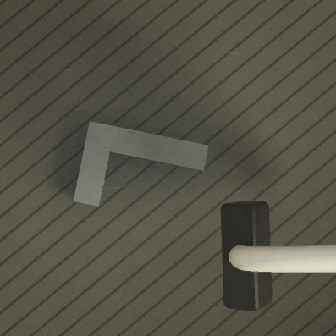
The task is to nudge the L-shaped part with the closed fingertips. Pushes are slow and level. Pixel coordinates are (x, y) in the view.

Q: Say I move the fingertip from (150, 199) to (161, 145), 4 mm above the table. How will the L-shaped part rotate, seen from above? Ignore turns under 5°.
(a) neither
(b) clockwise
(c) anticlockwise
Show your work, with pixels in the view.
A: In the view, it goes mostly up.
The center of mass is at (129, 155).
The push's line passes right of the center of mass.
Pushing up, right of the center of mass, turns it counterclockwise.
Answer: c
